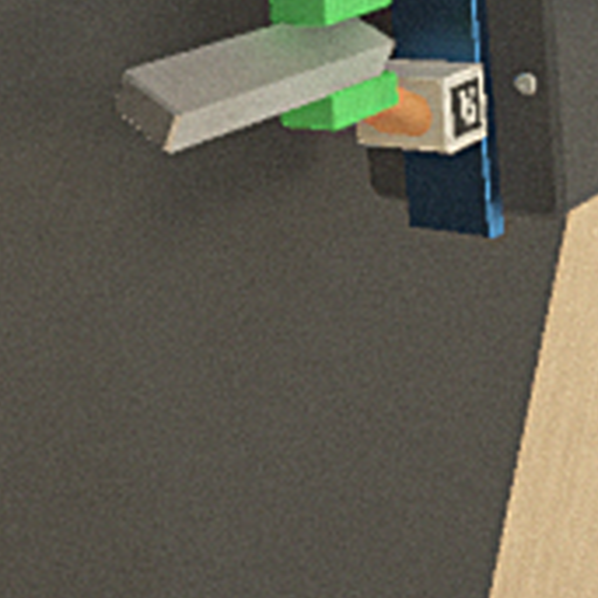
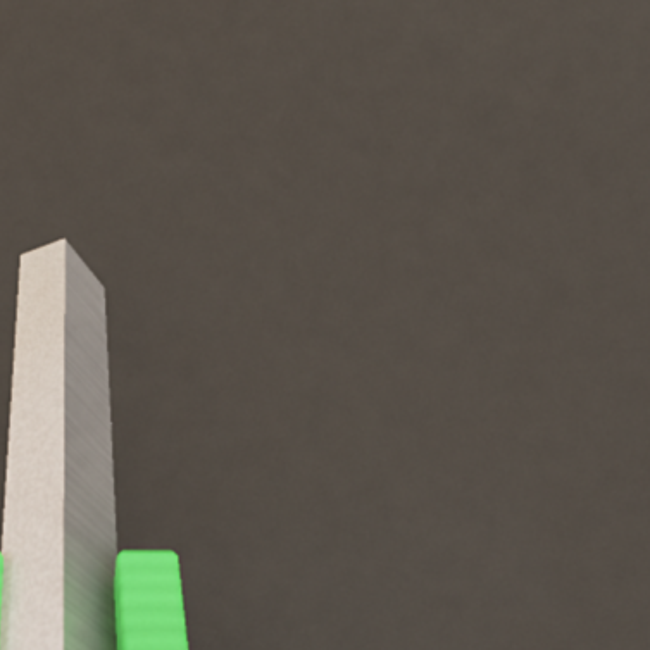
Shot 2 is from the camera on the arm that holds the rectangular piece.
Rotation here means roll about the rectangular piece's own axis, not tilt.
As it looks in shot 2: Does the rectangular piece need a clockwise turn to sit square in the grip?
yes

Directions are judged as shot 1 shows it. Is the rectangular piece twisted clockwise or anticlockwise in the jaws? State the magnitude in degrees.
clockwise, 29.3°

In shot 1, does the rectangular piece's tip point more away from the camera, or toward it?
toward
